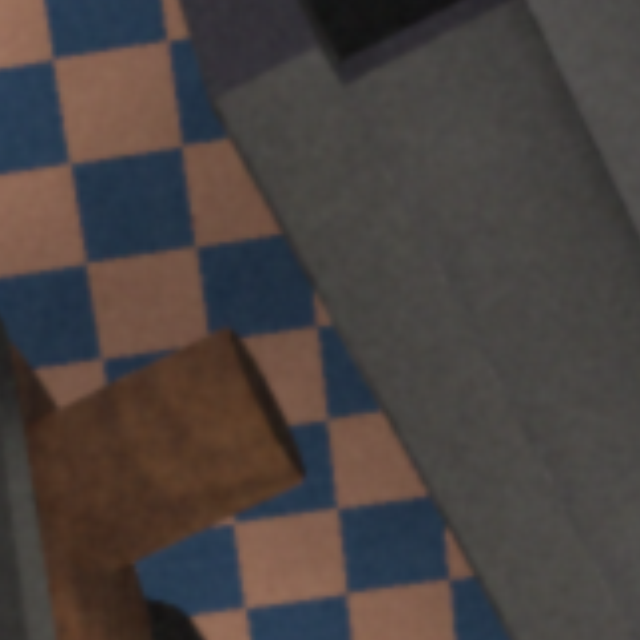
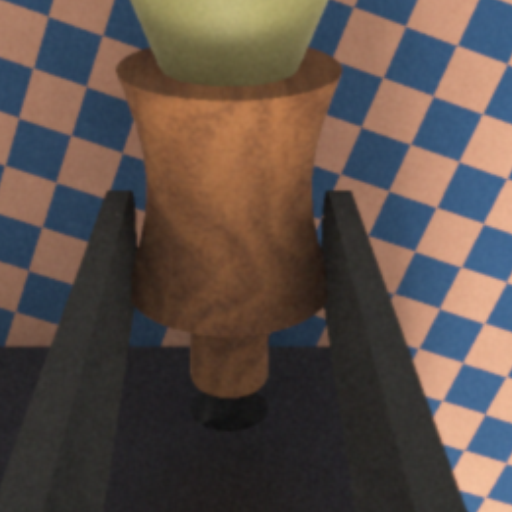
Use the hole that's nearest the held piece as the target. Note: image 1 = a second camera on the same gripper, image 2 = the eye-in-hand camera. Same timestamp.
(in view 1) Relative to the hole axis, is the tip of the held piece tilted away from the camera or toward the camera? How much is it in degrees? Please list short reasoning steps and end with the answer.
Tip at (267, 402)
10 mm back along its center line: (140, 464)
If it were straight, that would be at (140, 464)
The difference has a component of 0.0 px away from the camera
At about 2.6 px/mm, that's 0.0 / 2.6 = 0.0 mm
Its tail end leans asin(0.0 / 10) = 0° that way
So: 0 degrees
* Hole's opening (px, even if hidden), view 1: (370, 321)
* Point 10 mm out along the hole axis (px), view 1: (242, 383)
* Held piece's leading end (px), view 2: (229, 376)
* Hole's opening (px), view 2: (229, 407)
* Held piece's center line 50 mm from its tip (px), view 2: (229, 63)
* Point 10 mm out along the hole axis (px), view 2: (229, 355)
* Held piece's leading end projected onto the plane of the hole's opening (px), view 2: (229, 422)
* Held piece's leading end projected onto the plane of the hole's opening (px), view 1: (381, 348)
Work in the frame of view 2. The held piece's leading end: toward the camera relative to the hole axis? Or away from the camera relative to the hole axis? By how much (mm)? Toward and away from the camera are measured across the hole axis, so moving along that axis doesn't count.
Toward, 4.0 mm
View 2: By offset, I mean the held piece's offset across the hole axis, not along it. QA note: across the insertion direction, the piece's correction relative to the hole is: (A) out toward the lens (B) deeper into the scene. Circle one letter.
B
